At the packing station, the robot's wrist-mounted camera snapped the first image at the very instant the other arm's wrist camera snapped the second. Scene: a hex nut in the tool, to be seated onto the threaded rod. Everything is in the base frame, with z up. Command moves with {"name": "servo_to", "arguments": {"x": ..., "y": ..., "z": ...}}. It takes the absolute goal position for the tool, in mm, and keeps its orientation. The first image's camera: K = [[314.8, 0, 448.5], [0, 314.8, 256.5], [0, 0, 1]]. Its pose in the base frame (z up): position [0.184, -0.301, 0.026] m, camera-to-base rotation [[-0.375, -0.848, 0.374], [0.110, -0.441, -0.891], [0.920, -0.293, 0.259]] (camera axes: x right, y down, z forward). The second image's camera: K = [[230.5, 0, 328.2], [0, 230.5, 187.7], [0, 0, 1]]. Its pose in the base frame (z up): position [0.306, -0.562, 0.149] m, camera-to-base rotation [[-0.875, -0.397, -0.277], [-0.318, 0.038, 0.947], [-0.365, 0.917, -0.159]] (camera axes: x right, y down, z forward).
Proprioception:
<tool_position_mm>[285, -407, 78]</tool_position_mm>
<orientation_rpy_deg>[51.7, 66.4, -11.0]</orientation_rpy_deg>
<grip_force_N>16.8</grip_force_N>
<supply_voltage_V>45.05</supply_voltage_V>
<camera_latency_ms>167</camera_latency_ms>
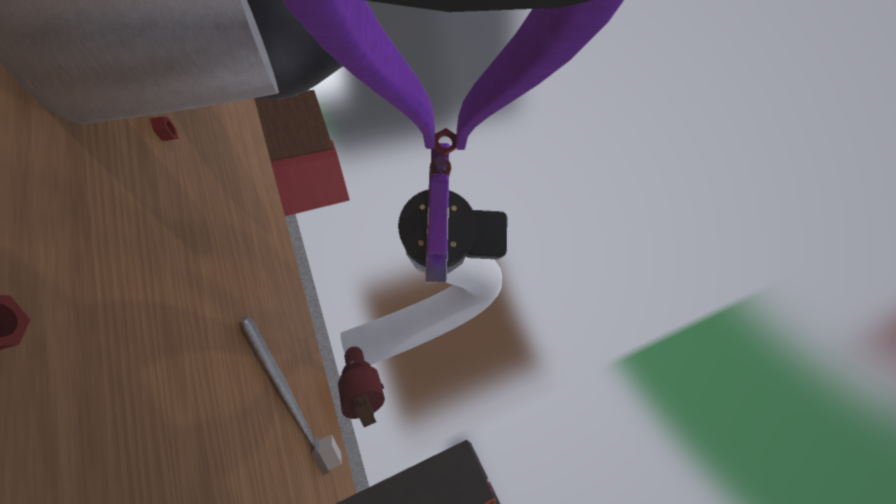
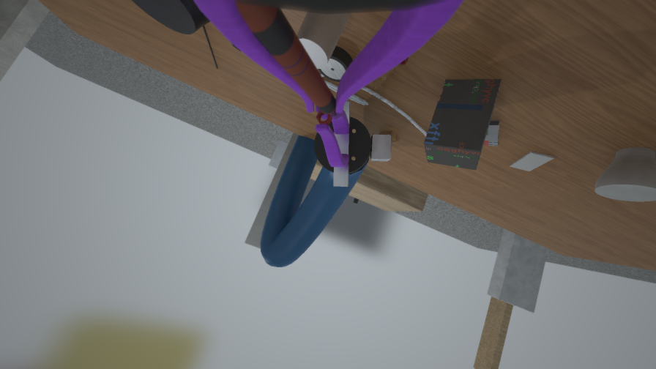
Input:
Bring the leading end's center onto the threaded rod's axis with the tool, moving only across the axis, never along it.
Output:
{"name": "servo_to", "arguments": {"x": 279, "y": -411, "z": 74}}
